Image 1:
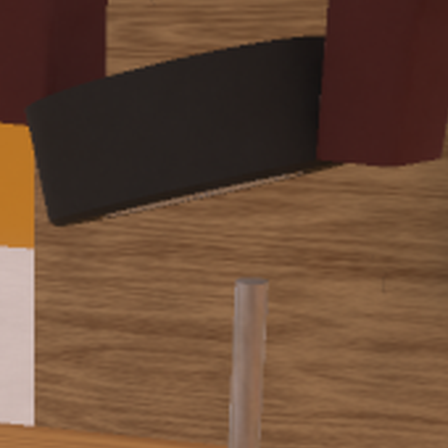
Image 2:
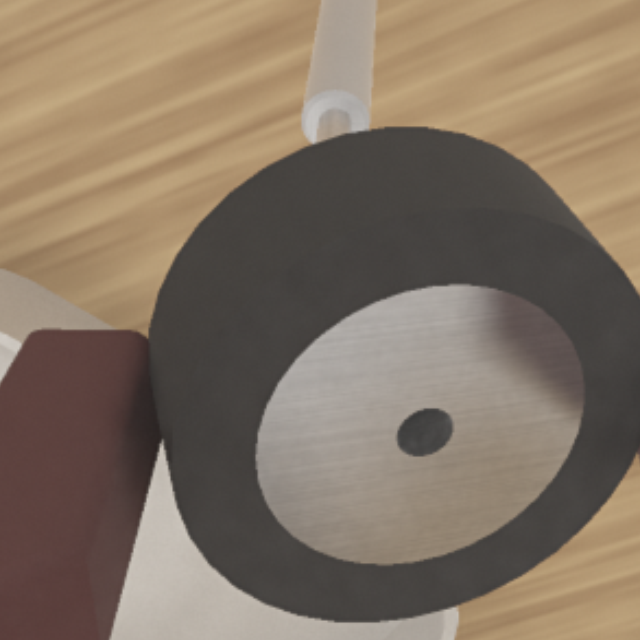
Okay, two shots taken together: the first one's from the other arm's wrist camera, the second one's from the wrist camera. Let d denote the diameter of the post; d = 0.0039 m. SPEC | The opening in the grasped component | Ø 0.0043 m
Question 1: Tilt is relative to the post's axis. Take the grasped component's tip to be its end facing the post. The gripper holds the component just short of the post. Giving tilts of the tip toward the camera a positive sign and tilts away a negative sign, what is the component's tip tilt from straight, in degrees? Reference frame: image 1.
+10.4°
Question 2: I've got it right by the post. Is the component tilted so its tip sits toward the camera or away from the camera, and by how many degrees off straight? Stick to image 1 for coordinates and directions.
Tip toward the camera, 10.4°
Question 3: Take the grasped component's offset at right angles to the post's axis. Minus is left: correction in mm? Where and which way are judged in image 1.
6.2 mm
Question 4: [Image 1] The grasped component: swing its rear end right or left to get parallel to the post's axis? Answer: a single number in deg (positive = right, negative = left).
13.6
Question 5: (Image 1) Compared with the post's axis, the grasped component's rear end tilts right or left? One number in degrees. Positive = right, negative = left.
-13.6
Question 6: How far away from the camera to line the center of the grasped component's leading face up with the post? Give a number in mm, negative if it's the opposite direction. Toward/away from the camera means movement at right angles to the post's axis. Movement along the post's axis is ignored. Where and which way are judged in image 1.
-0.5
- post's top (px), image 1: (252, 281)
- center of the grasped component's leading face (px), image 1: (202, 195)
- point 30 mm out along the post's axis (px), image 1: (264, 16)
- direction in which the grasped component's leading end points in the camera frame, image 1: [0.21, 0.97, 0.16]
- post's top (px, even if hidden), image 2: (315, 295)
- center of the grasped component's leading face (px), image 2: (373, 328)
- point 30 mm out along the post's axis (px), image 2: (288, 530)
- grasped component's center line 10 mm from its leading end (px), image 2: (409, 401)
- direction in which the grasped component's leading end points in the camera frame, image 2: [-0.27, -0.46, 0.85]
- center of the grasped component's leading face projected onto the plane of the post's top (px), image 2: (375, 265)
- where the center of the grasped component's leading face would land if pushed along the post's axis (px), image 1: (199, 278)
